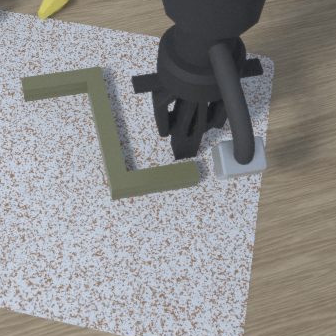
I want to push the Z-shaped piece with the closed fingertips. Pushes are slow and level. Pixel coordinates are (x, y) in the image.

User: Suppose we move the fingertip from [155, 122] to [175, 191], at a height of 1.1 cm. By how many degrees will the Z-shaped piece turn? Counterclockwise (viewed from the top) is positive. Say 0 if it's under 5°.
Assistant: -9
